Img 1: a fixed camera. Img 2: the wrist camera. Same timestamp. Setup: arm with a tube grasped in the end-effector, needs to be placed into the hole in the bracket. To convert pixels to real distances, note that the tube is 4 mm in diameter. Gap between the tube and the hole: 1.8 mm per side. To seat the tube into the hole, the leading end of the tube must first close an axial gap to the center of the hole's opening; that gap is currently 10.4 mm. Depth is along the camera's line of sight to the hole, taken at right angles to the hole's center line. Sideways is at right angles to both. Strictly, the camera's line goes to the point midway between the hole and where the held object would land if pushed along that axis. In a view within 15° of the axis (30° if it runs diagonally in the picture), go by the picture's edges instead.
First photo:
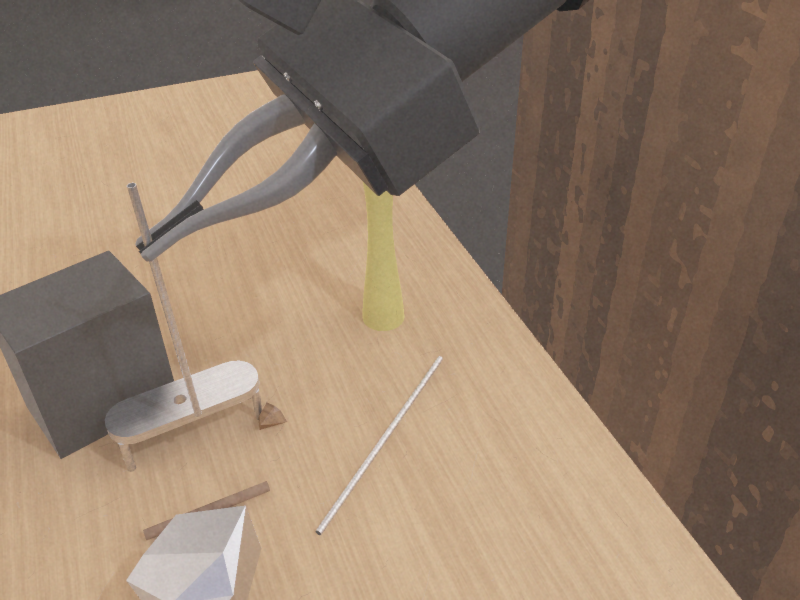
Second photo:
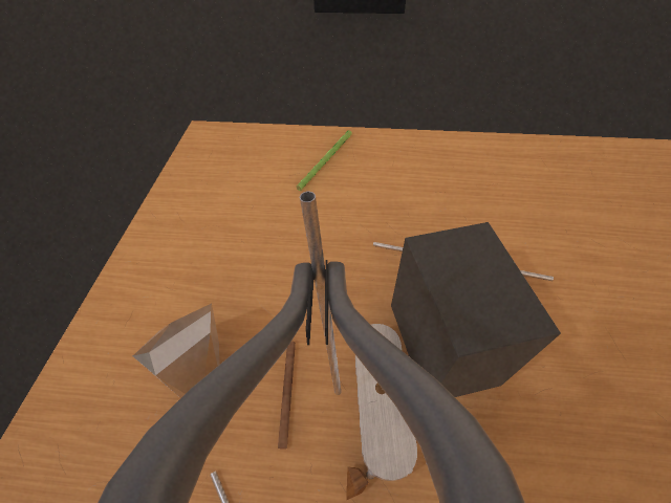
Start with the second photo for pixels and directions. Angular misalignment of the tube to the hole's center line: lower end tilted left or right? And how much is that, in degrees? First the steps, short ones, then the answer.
Lower end at (337,391)
50 mm back along its center line: (332,357)
If it were straight, that would be at (336,360)
The difference has a component of 3.8 px left
At about 2.12 px/mm, that's 3.8 / 2.12 = 1.8 mm
Its top leans asin(1.8 / 50) = 2° that way, so its lower end points right
Answer: right, 2 deg
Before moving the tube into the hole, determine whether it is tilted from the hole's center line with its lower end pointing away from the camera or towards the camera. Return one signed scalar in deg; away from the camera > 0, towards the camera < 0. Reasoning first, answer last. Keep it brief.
If it were straight, the tube would be seen about 16° from end-on
It's seen about 18° from end-on
Its top leans 18 - 16 = 2° away from the camera, so its lower end points towards the camera
Answer: -2
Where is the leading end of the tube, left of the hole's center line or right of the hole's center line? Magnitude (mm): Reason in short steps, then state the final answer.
Lower end at (337,391), hole at (381,387)
Gap along the axis ≈ 10.4 mm
Pushed straight in, it lands at (338,396)
Its miss has a component of 42.0 px left
Scale that way ≈ 1.65 px/mm
Offset = 42.0 / 1.65 = 25.5 mm
Answer: left, 25.5 mm
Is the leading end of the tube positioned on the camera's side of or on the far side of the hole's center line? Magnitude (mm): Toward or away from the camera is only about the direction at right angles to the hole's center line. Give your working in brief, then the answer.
The second photo: lower end at (337,391), hole at (381,387)
The first photo: lower end at (198,414), hole at (179,399)
Let g be the gap along the axis, d the offset away from the second photo's camera, and s the offset to the right in the second photo
s ≈ -25.5 mm
In the second photo it looks -9.8 mm out along the axis: 0.3 g + 0.94 d + 0.17 s = -9.8
In the first photo it looks -10.6 mm out along the axis: 0.72 g + 0.04 d + 0.7 s = -10.6
Solving: g = 10.6 mm, d = -9.2 mm
Answer: camera's side, 9.2 mm
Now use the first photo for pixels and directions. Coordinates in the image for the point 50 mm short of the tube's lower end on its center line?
(179,350)
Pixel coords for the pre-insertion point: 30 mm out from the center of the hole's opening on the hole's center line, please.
(169,362)
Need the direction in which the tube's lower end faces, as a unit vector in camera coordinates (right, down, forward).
[0.02, 0.74, 0.67]
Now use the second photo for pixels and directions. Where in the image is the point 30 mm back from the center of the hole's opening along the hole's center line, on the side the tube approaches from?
(385,371)
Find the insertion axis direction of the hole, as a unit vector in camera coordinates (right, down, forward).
[0.02, 0.60, 0.80]
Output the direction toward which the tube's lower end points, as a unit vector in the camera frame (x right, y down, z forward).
[0.05, 0.62, 0.78]
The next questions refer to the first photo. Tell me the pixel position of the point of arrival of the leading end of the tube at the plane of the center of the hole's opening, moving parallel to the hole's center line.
(201,426)
